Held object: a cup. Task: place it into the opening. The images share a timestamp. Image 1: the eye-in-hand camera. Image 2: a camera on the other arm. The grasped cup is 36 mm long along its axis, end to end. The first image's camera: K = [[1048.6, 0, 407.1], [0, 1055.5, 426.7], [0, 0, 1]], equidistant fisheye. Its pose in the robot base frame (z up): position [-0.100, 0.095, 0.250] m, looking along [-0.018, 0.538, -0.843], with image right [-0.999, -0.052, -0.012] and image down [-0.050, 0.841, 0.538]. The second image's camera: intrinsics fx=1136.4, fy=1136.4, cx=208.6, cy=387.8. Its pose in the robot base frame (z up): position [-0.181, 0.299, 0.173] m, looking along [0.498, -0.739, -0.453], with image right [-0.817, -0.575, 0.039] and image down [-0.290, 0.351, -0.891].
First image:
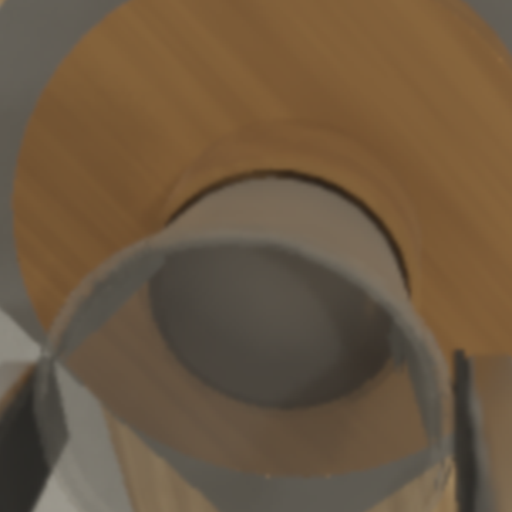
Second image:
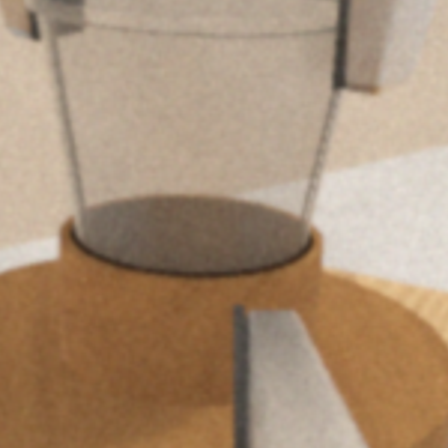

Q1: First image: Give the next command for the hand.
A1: It's lined up and straight, so slide it straight in.
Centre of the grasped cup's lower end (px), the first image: x=277, y=297
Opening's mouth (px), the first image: x=277, y=295
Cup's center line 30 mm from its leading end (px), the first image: x=246, y=407
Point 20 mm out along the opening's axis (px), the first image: x=258, y=363
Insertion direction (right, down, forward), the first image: [0.01, -0.54, 0.84]
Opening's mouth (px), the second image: x=192, y=233
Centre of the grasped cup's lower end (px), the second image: x=192, y=230
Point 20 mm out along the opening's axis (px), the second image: x=196, y=105
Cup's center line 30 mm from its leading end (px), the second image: x=198, y=31
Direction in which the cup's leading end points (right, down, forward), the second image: [-0.04, 0.89, 0.45]
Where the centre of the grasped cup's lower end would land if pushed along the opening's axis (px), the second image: x=192, y=233
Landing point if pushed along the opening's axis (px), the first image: x=277, y=295
